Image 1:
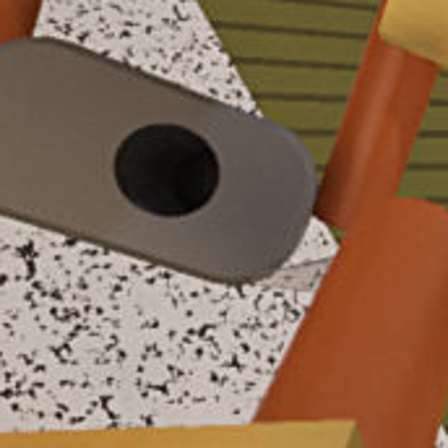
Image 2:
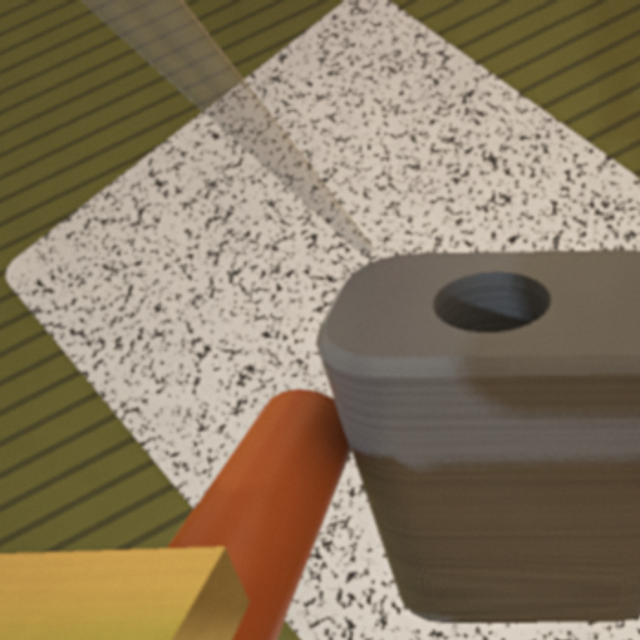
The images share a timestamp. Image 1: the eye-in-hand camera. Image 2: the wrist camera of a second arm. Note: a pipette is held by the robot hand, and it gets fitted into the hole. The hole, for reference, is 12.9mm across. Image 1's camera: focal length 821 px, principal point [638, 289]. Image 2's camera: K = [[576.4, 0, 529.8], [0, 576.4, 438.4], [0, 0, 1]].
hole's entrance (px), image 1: [167, 170]
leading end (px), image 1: [257, 279]
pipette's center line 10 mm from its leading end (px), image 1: [291, 277]
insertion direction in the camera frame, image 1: [-0.35, -0.08, 0.93]
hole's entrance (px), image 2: [492, 300]
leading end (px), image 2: [368, 251]
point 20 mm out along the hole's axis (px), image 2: [476, 91]
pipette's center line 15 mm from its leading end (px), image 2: [271, 146]
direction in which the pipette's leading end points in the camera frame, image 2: [0.44, 0.46, 0.77]
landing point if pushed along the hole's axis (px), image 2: [370, 258]
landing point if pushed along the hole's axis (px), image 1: [257, 279]
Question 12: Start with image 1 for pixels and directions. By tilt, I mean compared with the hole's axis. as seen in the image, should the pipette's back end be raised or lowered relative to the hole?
it should be lowered.
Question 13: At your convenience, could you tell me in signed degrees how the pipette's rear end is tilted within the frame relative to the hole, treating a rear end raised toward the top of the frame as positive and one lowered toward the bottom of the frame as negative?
+4°
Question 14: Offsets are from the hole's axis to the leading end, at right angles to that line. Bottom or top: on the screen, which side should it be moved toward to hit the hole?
top
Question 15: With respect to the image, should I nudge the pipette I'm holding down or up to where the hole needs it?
up
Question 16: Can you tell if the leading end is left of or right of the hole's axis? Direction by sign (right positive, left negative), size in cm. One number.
1.08
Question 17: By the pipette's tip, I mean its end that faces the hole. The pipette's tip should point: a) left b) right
b
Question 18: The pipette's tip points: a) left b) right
a
